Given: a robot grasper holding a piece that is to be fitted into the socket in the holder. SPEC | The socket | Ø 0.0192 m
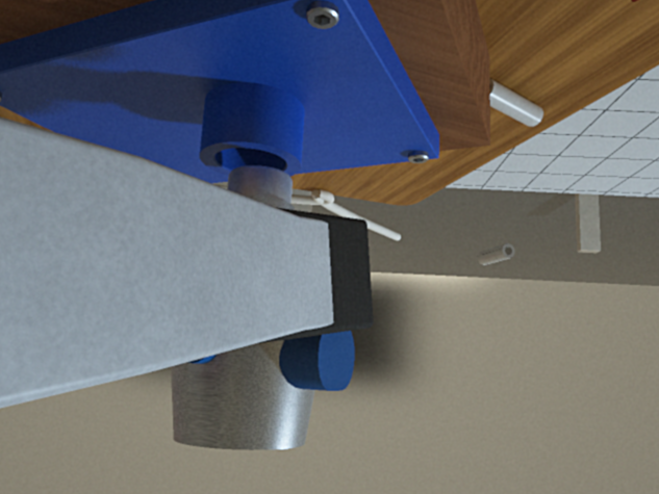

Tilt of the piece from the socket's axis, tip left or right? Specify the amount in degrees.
0.0 degrees
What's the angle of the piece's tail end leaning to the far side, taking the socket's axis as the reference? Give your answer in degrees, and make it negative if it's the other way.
0.0
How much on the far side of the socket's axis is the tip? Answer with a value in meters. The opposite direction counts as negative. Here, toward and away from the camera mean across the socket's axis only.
-0.0033
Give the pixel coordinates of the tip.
[260, 176]
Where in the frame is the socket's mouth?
[250, 162]
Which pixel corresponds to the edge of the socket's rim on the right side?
[286, 166]
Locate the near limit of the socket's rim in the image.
[251, 149]
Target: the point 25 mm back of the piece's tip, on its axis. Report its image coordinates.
[253, 269]
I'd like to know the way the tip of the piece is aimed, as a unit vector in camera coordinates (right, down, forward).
[0.05, -0.98, 0.19]
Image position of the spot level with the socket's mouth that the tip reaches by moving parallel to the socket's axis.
[262, 159]
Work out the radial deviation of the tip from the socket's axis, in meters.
0.0044 m
